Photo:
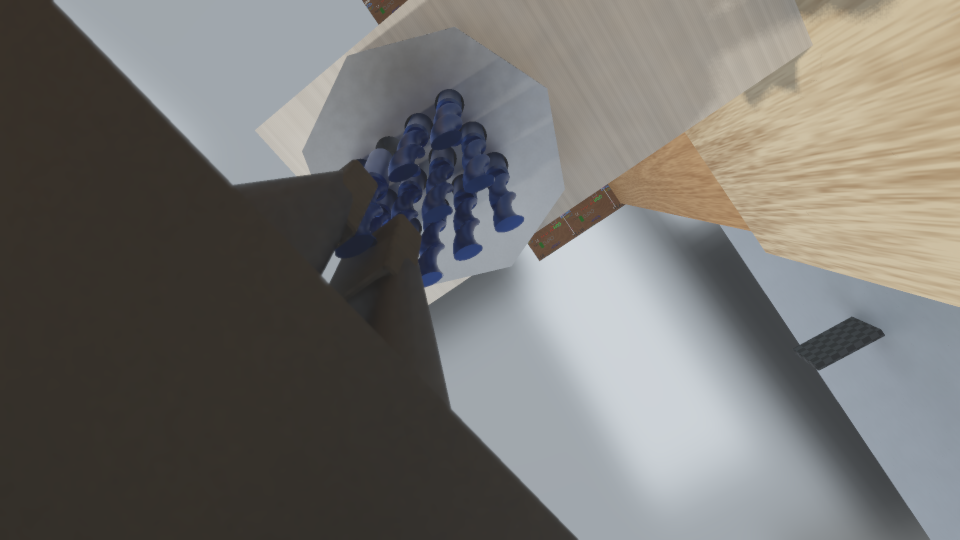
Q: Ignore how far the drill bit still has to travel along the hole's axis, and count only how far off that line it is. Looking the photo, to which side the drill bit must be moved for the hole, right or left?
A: Right

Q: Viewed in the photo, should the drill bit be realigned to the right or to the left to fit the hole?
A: Right

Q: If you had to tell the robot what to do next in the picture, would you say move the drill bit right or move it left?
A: I'd say move it right.

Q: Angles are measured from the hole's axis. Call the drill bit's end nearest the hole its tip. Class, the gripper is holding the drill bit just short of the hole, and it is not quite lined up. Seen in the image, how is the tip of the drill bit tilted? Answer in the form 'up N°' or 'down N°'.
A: down 1.9°

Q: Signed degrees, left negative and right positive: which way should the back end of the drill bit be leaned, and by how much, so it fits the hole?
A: -3.9°

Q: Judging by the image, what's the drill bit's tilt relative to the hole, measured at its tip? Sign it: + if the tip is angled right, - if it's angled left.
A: -3.9°

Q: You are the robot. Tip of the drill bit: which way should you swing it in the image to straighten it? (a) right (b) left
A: a
